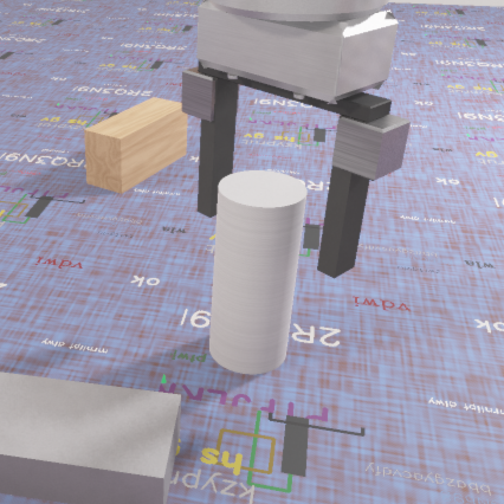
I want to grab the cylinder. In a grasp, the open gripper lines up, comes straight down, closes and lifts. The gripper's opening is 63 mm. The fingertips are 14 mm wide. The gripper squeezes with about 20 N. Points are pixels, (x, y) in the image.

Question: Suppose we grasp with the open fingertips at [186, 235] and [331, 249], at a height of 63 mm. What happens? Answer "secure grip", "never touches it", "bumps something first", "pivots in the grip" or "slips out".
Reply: secure grip
